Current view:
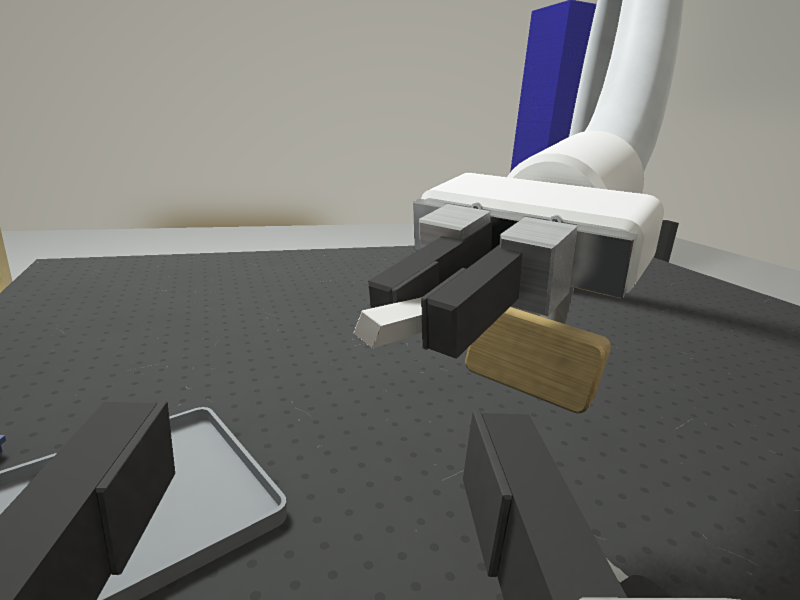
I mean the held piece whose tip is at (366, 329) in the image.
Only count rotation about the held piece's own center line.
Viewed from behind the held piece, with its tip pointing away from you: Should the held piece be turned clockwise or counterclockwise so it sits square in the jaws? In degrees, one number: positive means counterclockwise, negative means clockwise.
-16

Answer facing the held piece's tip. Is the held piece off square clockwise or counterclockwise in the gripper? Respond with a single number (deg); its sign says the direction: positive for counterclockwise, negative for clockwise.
-16
